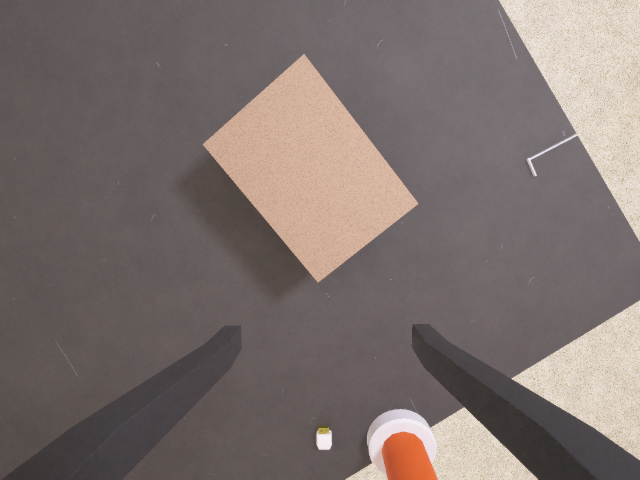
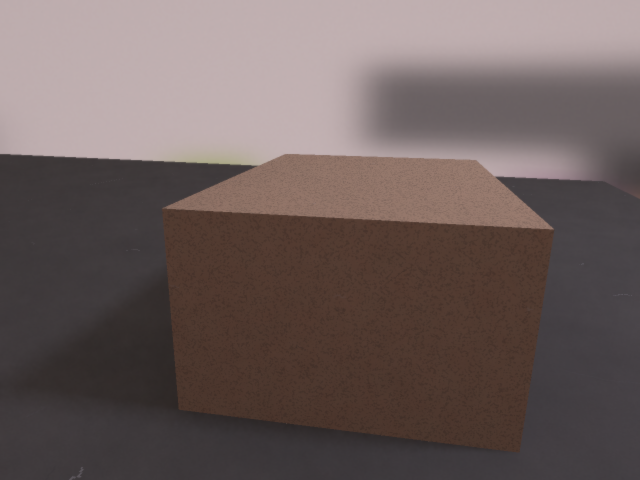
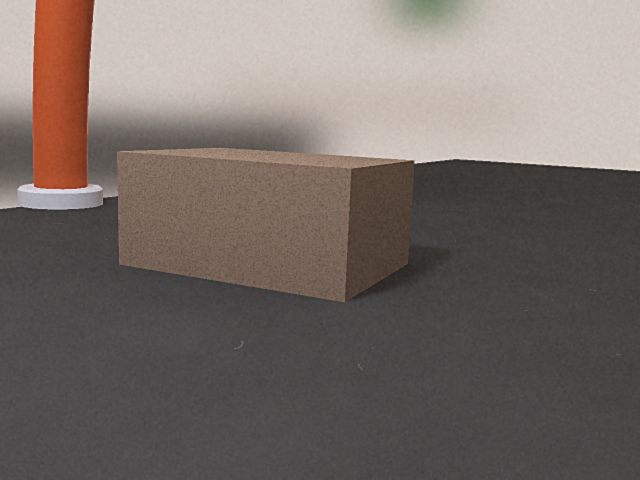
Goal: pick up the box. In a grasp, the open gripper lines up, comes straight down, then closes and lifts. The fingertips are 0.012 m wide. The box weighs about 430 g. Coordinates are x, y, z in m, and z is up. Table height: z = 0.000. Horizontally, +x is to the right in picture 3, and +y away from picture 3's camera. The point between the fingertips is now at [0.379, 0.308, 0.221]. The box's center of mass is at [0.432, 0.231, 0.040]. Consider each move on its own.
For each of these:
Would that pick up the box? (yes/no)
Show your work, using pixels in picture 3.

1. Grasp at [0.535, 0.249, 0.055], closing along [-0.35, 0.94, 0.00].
Open fingertips: [385, 186] and [440, 199]
Their height above the table: 0.055 m
Way in: clear.
The fingers overlap it by 0.024 m from their tips.
They meet a corner or a slope.
That's too steep for friction to hold.
Answer: no

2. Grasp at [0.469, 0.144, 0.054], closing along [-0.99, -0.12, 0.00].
Open fingertips: [250, 208] and [394, 212]
Their height above the table: 0.054 m
Way in: clear.
The fingers overlap it by 0.026 m from their tips.
They meet a corner or a slope.
That's too steep for friction to hold.
Answer: no
